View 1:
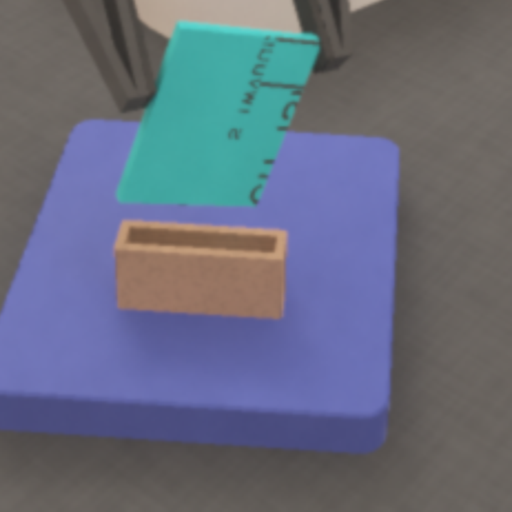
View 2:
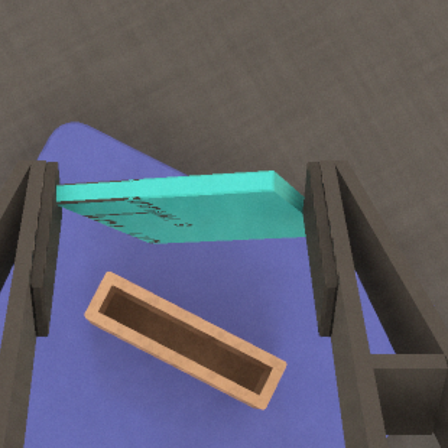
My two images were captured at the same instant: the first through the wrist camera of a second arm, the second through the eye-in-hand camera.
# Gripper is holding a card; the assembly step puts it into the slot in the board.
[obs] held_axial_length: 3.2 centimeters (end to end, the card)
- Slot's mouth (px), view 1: (201, 239)
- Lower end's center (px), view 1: (187, 201)
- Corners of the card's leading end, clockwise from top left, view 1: (115, 195), (251, 199), (256, 207), (118, 203)
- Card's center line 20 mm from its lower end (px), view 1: (226, 96)
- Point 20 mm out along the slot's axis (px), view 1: (200, 148)
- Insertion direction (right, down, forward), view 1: [-0.05, 0.88, 0.47]
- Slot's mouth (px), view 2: (185, 339)
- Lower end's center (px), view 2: (238, 232)
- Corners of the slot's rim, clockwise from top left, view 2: (112, 284), (273, 367), (259, 395), (97, 311)
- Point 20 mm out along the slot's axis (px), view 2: (189, 332)
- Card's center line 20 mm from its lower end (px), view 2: (193, 206)
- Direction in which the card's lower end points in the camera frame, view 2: [0.31, 0.20, 0.93]
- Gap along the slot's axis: 20.5 mm
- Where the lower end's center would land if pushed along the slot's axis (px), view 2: (228, 251)
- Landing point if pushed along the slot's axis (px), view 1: (189, 298)
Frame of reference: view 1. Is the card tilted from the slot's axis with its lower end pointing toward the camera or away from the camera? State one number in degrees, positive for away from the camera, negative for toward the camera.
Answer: -5.2
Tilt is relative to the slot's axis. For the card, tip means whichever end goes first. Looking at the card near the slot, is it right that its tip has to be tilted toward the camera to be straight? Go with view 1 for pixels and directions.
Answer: No
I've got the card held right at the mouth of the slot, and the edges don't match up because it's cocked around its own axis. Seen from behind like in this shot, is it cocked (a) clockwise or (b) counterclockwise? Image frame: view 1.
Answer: b
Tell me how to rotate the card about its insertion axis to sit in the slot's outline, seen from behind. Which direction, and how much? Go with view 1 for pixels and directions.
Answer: Clockwise, 27.1 degrees
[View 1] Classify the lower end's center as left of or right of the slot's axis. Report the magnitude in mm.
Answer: 2.2 mm left
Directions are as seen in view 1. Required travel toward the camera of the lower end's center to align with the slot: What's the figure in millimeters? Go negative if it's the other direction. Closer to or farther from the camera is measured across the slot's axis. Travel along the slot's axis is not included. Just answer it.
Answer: -14.2
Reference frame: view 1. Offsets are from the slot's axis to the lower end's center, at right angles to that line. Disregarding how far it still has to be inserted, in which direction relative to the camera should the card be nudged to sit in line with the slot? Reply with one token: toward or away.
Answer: away
